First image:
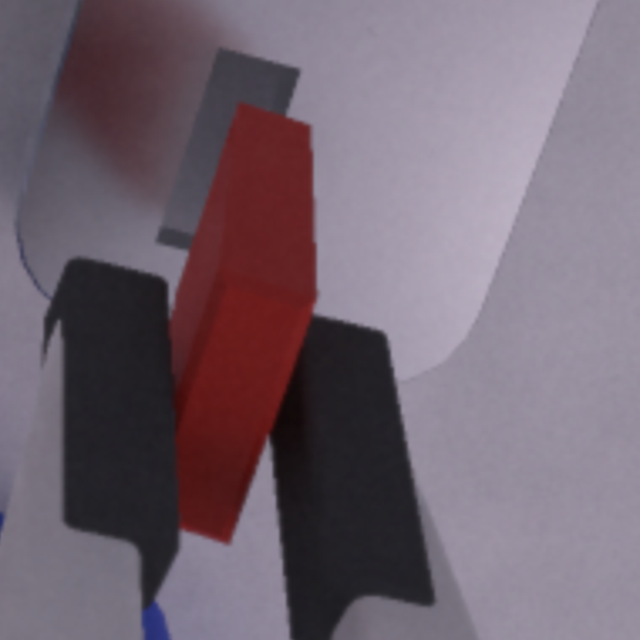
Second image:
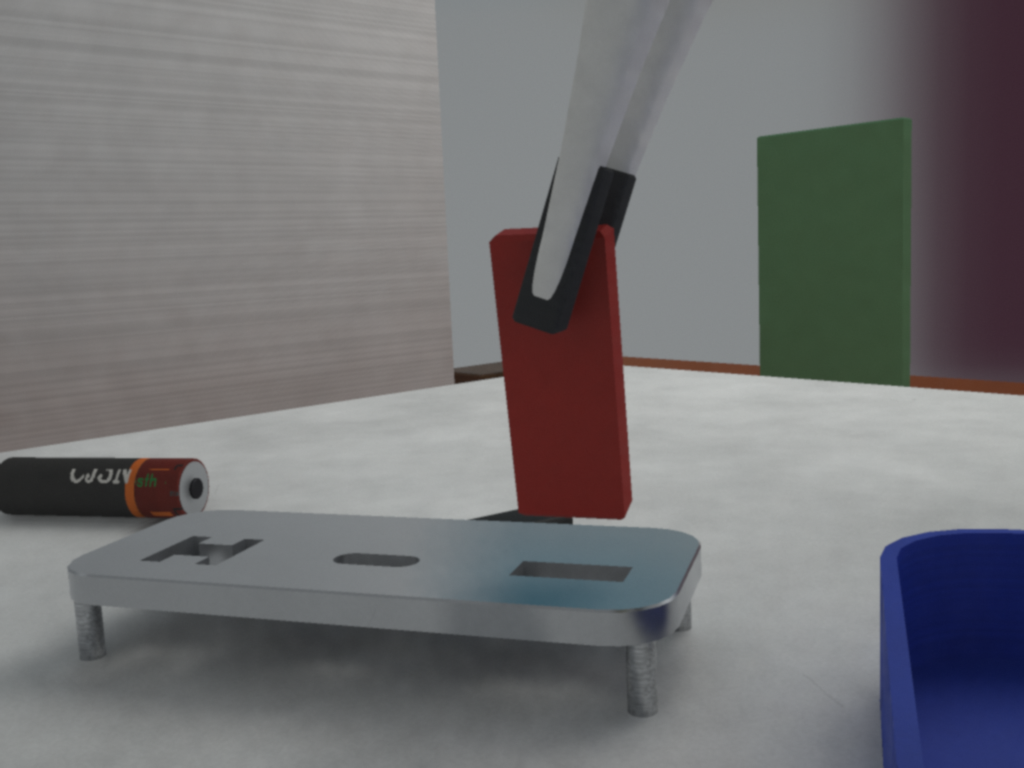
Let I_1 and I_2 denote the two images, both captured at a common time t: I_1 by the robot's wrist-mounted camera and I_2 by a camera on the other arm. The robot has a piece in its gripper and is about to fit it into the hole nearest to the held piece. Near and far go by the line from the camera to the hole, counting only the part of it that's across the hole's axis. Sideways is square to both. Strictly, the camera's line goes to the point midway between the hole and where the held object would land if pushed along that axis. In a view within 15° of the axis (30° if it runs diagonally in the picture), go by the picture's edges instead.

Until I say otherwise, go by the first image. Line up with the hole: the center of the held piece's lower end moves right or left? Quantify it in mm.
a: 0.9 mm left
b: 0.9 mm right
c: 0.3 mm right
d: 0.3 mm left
b
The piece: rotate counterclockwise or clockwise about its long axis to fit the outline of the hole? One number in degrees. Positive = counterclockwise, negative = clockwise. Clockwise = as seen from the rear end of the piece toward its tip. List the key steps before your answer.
Across its tip, its midline runs from [216, 197] to [269, 214]
Matched to the hole, that would run from [216, 197] to [269, 214]
So it's rolled about 0°
Final answer: 0
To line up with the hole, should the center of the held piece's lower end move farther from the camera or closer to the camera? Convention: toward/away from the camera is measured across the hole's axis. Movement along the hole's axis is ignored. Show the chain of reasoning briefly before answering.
The first image: tip at [243, 206], hole at [227, 157]
The second image: tip at [575, 510], hole at [571, 571]
Let g be the gap along the axis, d the offset away from the first image's camera, and s the offset to the right in the first image
s ≈ -0.9 mm
In the first image it looks 4.7 mm out along the axis: 0.35 g + 0.94 d + 0.01 s = 4.7
In the second image it looks 10.5 mm out along the axis: 0.95 g + 0.15 d + 0.27 s = 10.5
Solving: g = 11.2 mm, d = 0.8 mm
Final answer: Closer
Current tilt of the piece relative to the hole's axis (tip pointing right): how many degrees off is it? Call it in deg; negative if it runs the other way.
9
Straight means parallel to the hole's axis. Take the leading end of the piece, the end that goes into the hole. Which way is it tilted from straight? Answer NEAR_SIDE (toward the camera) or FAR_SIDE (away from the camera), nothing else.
FAR_SIDE
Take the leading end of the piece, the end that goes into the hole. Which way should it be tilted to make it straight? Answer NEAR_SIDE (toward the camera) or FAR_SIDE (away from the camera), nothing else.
NEAR_SIDE
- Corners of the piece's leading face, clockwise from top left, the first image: [245, 111], [299, 128], [240, 298], [188, 282]
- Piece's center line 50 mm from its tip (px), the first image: [224, 410]
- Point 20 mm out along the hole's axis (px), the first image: [265, 225]
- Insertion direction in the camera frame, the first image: [-0.10, -0.31, 0.94]
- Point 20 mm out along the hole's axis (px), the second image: [567, 462]
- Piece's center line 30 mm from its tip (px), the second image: [561, 350]
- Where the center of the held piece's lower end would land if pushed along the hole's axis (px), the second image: [578, 571]
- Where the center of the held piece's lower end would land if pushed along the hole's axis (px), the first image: [223, 169]
